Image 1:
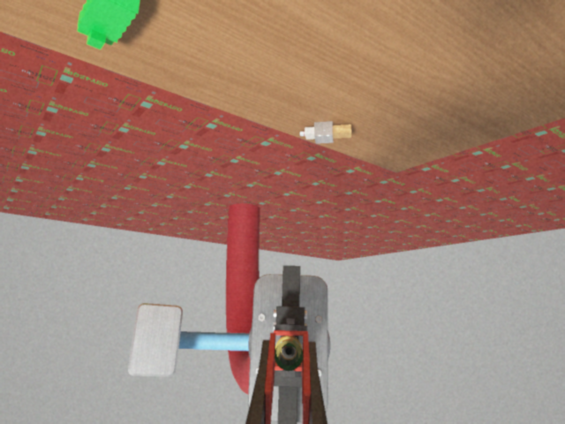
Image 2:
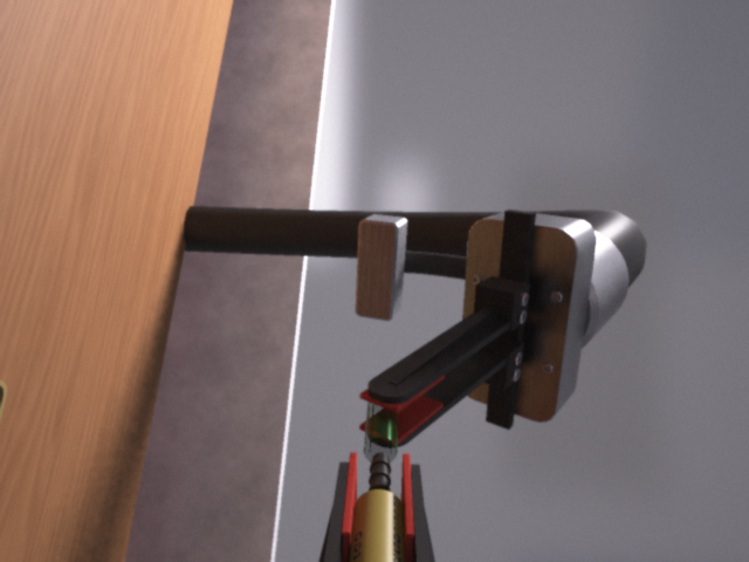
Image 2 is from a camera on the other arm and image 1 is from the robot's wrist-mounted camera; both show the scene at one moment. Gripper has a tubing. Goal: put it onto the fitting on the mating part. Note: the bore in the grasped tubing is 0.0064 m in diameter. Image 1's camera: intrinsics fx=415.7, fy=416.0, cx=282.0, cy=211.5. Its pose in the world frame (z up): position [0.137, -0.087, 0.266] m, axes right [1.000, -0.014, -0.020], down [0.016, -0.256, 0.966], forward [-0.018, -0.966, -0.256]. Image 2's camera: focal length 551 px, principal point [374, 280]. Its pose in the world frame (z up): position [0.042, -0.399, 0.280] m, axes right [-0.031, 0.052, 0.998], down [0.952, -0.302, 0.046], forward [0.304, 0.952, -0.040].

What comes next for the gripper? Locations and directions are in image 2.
It's lined up and straight, so slide it straight on.
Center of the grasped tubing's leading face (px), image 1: [288, 351]
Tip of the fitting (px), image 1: [288, 351]
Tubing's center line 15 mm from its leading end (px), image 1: [288, 353]
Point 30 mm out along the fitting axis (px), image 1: [288, 355]
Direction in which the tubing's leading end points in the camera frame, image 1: [0.02, 0.28, 0.96]
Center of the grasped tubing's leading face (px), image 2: [380, 451]
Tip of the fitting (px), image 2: [380, 459]
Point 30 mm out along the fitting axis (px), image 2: [382, 404]
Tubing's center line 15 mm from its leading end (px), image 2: [381, 423]
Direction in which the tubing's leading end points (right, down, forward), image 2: [-0.03, 0.31, -0.95]
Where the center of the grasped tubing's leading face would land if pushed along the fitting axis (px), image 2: [380, 459]
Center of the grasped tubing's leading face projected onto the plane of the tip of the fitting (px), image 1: [288, 351]
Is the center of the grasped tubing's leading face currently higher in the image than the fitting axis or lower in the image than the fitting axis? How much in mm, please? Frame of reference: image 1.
0.2 mm higher
